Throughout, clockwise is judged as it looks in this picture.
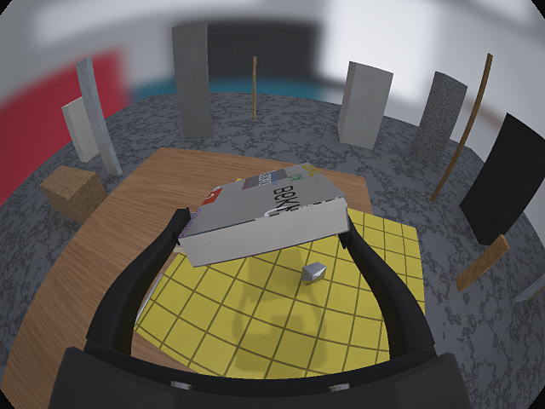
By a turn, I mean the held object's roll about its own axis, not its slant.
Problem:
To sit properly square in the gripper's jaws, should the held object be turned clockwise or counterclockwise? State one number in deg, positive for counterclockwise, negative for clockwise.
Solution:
-17
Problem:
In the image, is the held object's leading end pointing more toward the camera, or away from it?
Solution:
Away
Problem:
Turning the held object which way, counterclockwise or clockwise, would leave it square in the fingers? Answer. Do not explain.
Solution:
Clockwise
